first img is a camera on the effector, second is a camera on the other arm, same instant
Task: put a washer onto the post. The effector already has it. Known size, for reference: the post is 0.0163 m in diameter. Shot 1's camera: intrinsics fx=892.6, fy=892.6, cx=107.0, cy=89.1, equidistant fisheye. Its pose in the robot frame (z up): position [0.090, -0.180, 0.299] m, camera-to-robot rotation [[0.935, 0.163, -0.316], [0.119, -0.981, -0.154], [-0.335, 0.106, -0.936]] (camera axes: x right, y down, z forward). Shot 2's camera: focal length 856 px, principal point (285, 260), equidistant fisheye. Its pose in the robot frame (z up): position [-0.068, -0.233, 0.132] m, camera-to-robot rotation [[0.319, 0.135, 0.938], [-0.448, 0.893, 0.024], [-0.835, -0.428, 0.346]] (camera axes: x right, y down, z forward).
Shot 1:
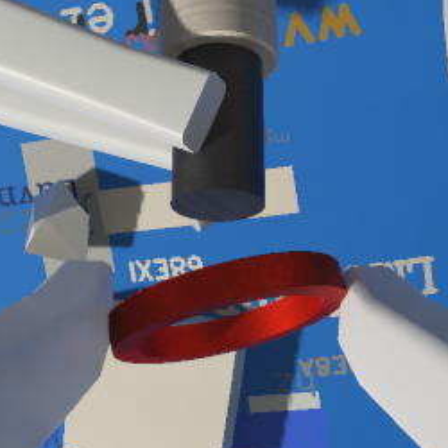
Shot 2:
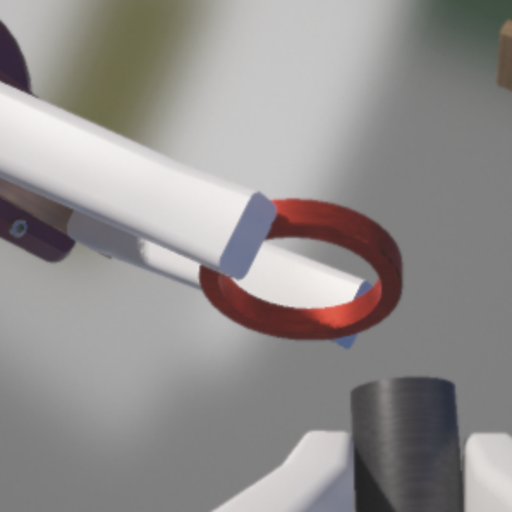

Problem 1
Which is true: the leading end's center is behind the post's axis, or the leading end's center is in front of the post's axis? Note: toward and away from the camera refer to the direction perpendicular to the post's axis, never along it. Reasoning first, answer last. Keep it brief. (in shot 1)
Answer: Shot 1: leading end at (223, 296), post at (217, 206)
Shot 2: leading end at (299, 288), post at (402, 390)
Let g be the gap along the axis, d the offset away from shot 1's camera, and s the offset to the right in shot 1
s ≈ 1.1 mm
In shot 1 it looks 13.2 mm out along the axis: 0.94 g + 0.35 d = 13.2
In shot 2 it looks -16.2 mm across the axis (right is positive): 0.96 d + 0.29 s = -16.2
Solving: g = 20.4 mm, d = -17.2 mm
=> In front
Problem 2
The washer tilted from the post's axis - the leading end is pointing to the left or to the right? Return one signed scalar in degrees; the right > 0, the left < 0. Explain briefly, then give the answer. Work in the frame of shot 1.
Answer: Leading end at (223, 296)
10 mm back along its center line: (239, 361)
If it were straight, that would be at (221, 363)
The difference has a component of 17.6 px to the right
At about 7.03 px/mm, that's 17.6 / 7.03 = 2.5 mm
Its back end leans asin(2.5 / 10) = 14° that way, so its leading end points to the left
=> -14
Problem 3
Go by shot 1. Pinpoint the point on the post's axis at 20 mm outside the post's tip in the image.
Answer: (215, 319)
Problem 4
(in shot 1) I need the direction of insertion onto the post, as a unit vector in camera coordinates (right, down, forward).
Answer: [0.06, -0.88, 0.47]
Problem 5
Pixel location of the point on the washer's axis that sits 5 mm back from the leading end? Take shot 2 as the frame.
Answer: (301, 264)
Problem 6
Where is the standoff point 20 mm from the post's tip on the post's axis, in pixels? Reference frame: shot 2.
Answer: (394, 270)
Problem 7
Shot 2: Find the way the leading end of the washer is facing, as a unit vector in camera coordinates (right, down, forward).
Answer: [-0.08, 0.80, -0.59]
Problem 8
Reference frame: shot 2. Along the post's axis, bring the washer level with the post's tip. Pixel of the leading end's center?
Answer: (303, 406)
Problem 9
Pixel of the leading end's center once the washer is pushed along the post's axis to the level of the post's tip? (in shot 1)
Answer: (224, 166)
